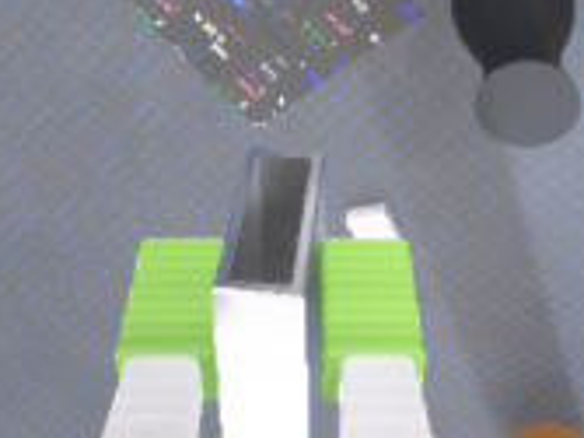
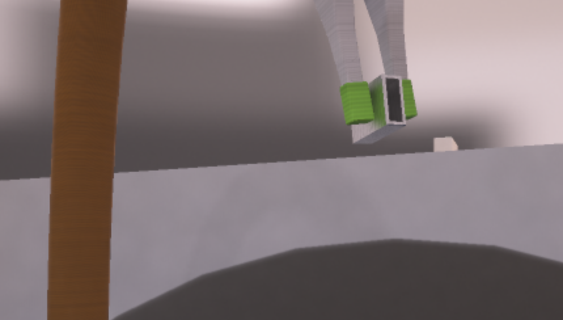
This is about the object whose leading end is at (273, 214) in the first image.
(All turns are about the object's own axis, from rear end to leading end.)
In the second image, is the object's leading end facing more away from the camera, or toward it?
toward
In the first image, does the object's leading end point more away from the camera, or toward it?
toward
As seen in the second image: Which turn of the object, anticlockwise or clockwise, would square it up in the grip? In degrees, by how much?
7° anticlockwise
